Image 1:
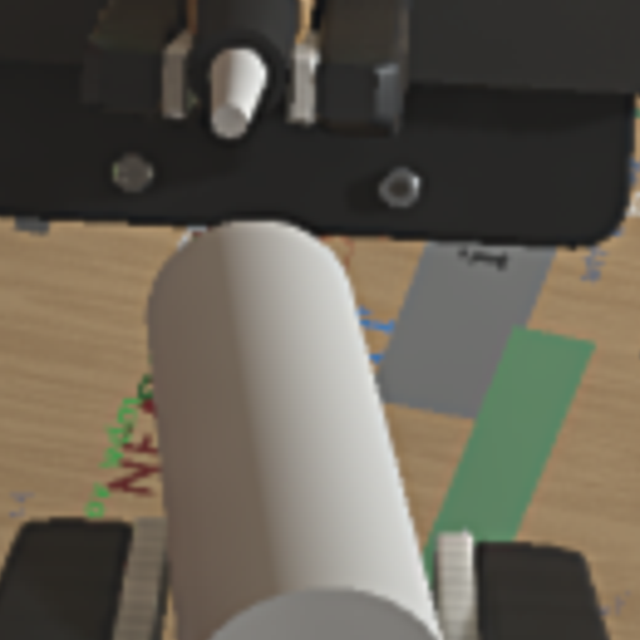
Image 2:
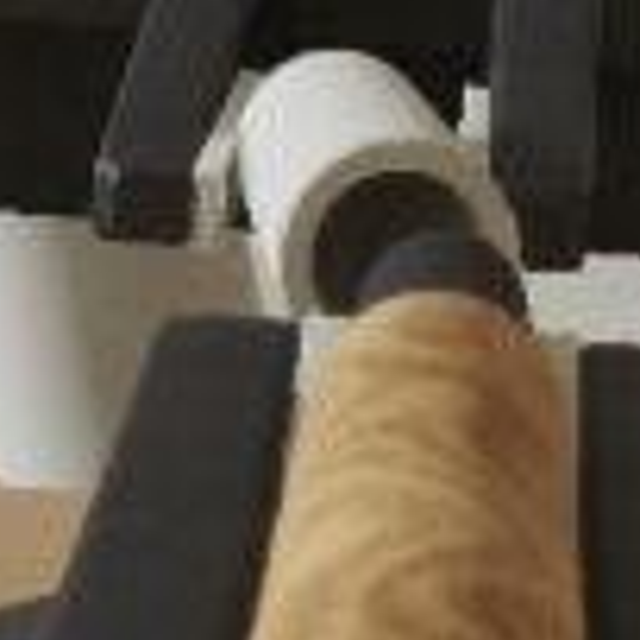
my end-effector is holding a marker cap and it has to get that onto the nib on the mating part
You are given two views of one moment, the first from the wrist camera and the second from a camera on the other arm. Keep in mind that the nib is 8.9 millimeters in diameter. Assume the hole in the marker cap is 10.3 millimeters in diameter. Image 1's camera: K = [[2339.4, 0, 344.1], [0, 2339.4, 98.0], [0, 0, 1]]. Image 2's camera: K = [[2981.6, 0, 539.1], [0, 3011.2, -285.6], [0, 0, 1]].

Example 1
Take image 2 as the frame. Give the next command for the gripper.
Swing the marker cap's rear end 8 deg to the right and 4 deg nearer to the camera, pivoting on its leading end. Shift the marker cap 2.6 mm to the right and 5.9 mm nearer to the camera. Then slide it straight on.
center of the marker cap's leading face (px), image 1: (249, 310)
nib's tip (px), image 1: (229, 120)
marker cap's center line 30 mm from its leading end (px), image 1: (295, 570)
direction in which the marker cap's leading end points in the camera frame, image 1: [-0.12, -0.41, 0.90]
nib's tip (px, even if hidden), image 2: (448, 256)
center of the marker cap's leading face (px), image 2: (398, 260)
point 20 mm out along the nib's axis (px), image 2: (454, 168)
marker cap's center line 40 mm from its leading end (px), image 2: (336, 153)
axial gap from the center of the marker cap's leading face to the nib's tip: 21.2 mm
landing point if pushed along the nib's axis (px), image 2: (384, 366)
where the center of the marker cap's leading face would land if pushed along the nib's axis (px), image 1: (263, 193)
